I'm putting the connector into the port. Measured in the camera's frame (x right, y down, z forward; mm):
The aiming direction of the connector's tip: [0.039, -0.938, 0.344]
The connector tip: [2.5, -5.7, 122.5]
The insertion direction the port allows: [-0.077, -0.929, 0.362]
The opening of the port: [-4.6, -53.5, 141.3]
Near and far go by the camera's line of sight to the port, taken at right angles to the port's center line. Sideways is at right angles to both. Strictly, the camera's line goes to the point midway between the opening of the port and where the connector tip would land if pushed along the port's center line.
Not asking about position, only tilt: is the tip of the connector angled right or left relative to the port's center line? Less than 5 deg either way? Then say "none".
Right
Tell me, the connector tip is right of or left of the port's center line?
Right
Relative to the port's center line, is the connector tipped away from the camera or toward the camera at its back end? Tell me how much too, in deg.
Away, 1 deg
